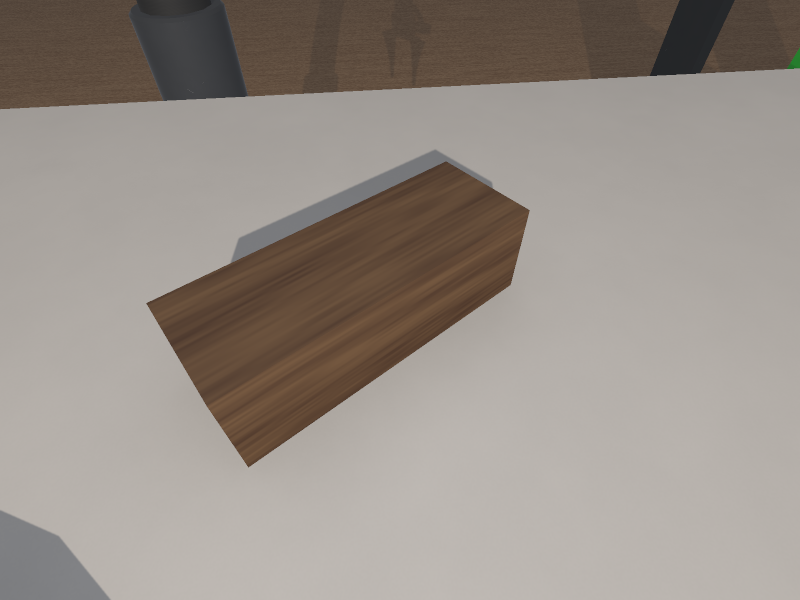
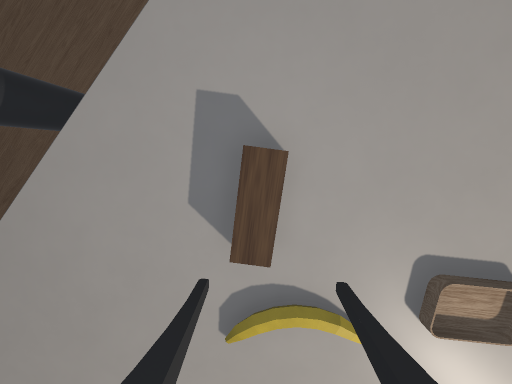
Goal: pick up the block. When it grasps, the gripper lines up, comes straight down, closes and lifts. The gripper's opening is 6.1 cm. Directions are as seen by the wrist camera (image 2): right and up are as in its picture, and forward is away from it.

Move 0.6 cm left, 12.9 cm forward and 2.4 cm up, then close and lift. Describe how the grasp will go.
The fingers miss it, and close on air.

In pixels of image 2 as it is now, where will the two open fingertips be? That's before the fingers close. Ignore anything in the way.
(228, 210) and (286, 211)

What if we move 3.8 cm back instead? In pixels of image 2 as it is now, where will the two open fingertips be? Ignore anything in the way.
(183, 332) and (380, 338)

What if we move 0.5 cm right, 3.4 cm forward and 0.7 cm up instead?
(228, 250) and (325, 252)

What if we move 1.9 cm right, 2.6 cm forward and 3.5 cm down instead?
(250, 324) and (353, 327)
